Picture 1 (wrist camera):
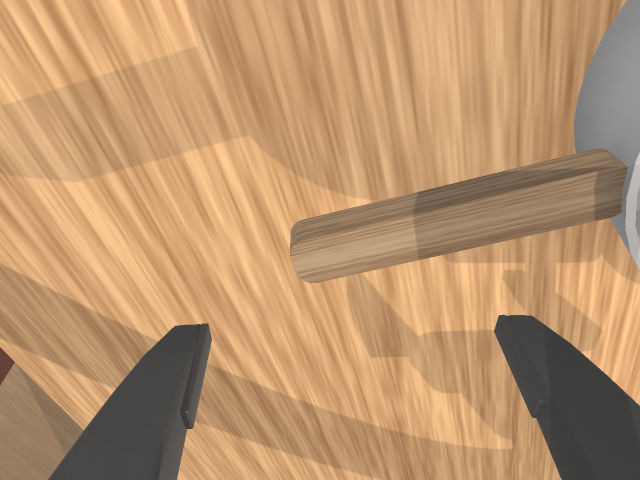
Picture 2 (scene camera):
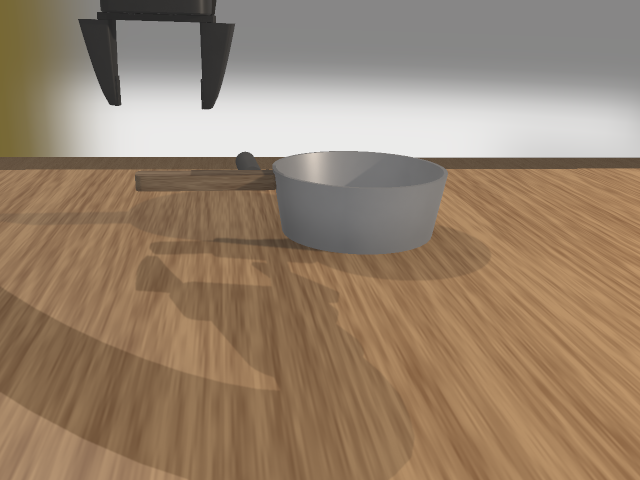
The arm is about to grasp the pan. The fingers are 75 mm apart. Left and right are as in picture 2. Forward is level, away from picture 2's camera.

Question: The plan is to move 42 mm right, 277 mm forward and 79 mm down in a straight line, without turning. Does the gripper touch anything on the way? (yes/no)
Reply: no
